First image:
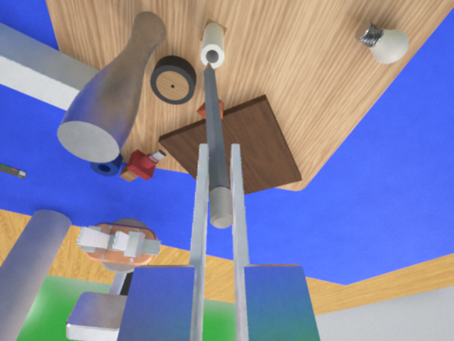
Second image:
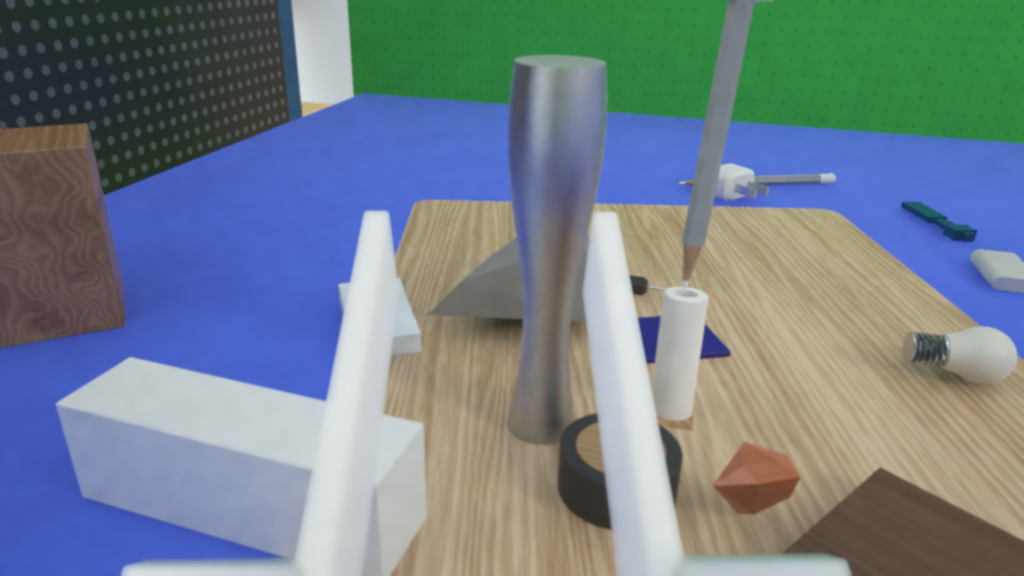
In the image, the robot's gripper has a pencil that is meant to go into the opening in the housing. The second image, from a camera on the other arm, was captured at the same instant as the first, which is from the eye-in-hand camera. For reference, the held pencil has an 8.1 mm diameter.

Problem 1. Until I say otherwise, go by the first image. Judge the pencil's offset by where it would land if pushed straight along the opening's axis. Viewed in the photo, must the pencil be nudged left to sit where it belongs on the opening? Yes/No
No
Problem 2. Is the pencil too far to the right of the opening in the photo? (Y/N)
N
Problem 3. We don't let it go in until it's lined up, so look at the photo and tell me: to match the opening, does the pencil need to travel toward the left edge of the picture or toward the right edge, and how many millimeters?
Toward the right edge, 2.4 mm
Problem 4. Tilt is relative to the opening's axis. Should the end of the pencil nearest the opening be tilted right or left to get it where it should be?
right
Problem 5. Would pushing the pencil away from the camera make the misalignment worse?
Yes
